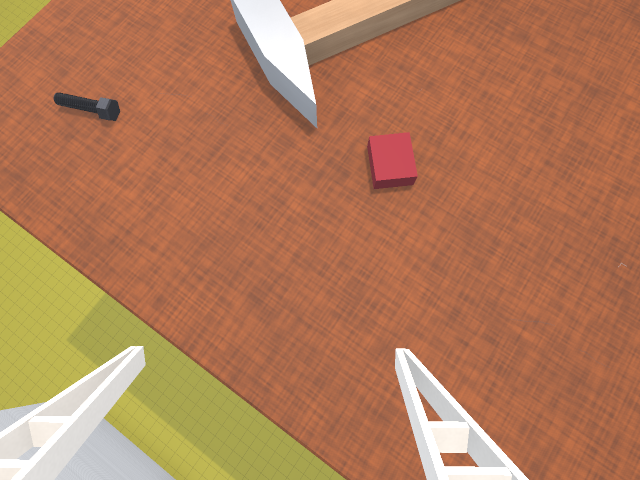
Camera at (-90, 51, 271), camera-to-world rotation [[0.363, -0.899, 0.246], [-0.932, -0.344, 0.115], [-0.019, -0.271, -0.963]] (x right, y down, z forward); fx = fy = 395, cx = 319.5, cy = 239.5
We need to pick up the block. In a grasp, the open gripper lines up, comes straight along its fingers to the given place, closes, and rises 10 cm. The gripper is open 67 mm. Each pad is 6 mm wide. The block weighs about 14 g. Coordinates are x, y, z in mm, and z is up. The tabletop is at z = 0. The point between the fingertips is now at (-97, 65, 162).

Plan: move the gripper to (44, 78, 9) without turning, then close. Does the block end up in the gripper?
No.

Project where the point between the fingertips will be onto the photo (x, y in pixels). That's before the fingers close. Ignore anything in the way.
(358, 160)
